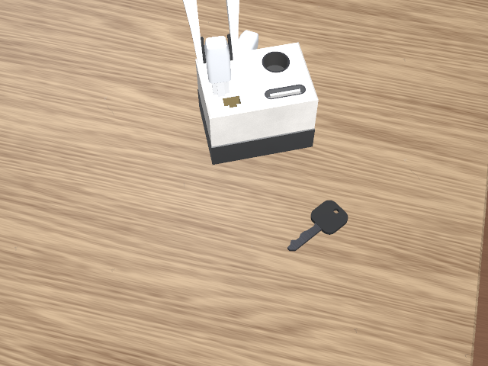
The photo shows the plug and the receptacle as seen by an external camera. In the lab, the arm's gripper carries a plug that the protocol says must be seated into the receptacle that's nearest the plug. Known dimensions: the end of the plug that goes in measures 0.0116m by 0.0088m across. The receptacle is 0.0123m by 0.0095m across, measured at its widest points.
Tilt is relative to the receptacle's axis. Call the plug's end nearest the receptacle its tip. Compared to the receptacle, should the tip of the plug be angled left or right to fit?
Left.
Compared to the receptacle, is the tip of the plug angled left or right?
Right.
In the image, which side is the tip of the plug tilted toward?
Right
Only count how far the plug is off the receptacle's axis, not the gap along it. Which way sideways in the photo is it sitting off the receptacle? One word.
left
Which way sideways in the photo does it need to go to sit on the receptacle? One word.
right
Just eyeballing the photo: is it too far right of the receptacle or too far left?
It's too far left.
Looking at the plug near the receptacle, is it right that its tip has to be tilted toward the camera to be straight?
No
